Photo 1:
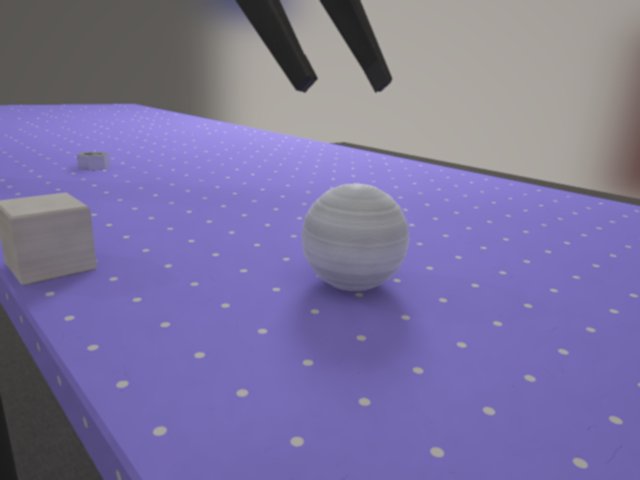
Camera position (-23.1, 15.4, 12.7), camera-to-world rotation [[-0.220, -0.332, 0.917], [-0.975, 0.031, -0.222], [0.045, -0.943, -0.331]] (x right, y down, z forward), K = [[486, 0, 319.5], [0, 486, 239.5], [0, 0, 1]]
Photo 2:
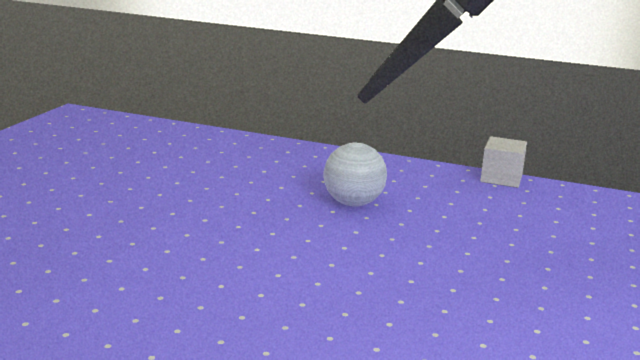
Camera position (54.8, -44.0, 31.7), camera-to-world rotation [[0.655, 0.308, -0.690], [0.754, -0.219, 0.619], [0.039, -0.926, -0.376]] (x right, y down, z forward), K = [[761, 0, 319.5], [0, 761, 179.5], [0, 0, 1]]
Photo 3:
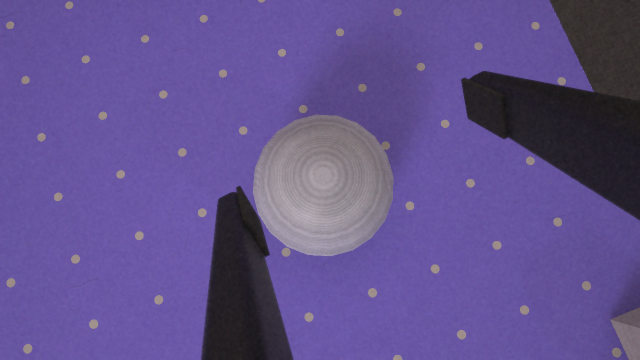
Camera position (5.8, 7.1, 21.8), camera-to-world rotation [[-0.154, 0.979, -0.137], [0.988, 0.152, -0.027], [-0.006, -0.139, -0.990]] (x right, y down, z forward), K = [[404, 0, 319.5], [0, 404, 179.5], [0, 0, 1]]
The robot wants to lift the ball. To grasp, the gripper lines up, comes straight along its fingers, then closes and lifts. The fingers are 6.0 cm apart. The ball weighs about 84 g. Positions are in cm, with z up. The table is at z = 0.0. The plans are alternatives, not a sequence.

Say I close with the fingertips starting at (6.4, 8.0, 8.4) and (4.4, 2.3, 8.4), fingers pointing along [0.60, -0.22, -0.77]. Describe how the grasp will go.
The fingers miss it, and close on air.

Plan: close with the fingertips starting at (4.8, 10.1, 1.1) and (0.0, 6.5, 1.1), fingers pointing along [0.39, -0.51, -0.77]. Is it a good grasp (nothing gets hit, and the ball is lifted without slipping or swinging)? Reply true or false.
false

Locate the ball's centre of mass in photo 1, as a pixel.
(354, 237)
